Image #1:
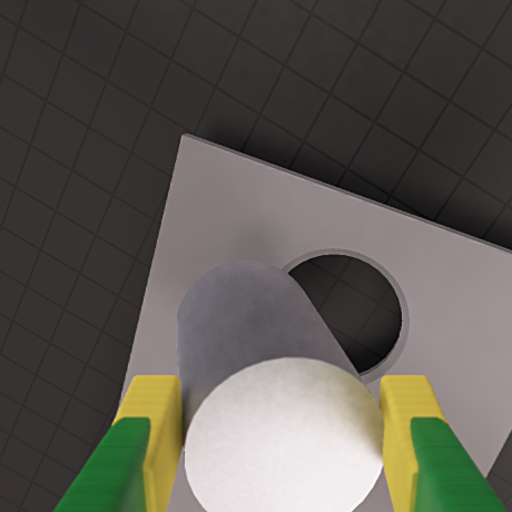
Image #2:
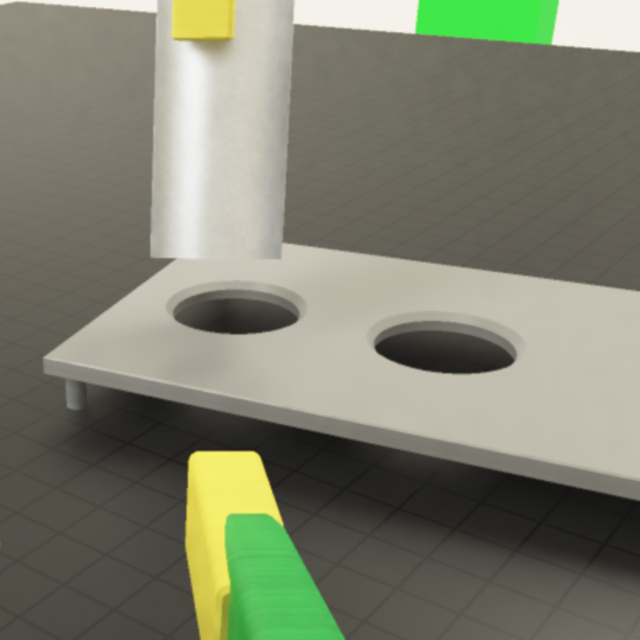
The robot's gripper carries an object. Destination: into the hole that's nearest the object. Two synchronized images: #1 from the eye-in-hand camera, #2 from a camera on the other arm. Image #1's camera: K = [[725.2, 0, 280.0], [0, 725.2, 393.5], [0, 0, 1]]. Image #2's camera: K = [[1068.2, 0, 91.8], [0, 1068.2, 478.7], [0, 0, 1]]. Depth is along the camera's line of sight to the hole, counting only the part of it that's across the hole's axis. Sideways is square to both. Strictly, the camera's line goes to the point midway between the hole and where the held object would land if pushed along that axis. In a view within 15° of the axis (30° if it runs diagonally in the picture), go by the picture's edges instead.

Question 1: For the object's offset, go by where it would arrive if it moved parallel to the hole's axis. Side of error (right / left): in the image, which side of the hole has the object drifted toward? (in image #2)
Left
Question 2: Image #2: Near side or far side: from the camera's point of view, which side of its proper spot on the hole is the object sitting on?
Near side
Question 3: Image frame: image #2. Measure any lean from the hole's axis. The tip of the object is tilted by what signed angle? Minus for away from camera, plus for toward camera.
+19.5°
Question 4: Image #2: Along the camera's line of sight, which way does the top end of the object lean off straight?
Away from the camera
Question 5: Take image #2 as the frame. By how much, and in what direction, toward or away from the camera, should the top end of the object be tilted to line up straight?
19.5° toward the camera
